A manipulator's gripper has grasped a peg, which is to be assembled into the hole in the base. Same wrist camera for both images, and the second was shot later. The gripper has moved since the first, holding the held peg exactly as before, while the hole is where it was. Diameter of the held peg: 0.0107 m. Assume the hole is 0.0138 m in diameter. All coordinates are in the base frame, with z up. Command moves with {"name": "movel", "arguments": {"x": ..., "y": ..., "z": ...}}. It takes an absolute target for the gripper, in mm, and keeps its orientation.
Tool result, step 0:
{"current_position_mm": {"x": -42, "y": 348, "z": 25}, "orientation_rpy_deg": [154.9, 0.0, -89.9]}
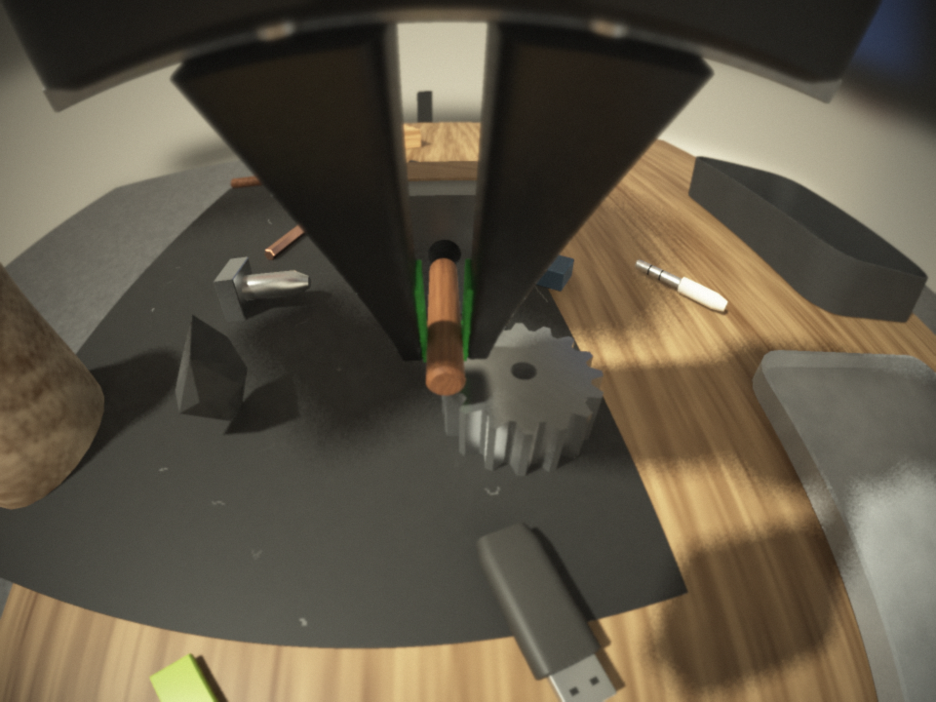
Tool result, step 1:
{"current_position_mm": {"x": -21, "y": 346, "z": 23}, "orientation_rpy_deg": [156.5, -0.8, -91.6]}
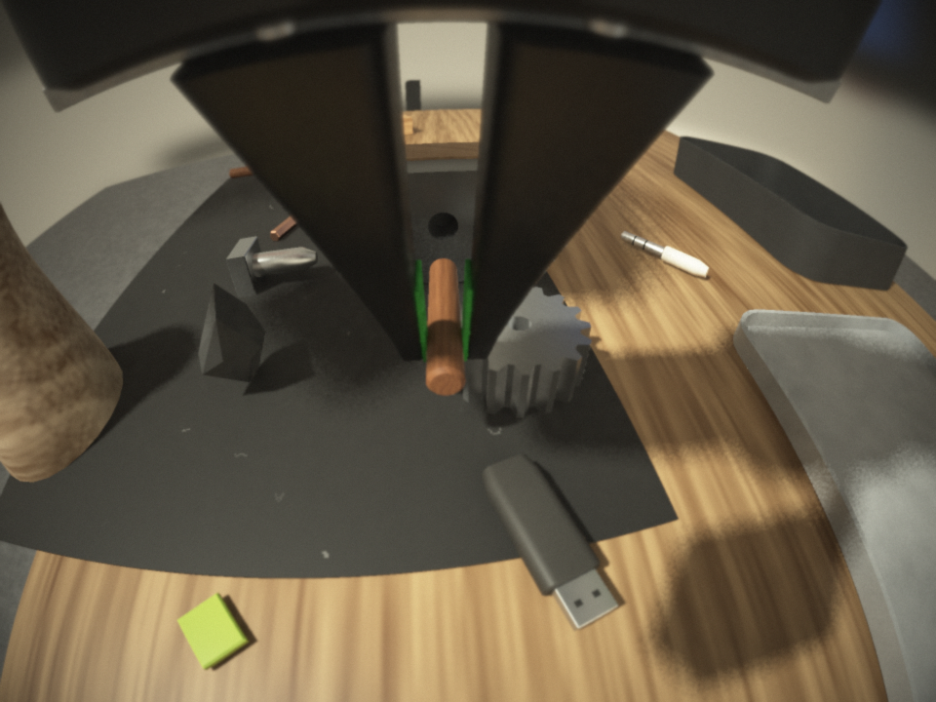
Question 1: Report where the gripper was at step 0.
{"x": -42, "y": 348, "z": 25}
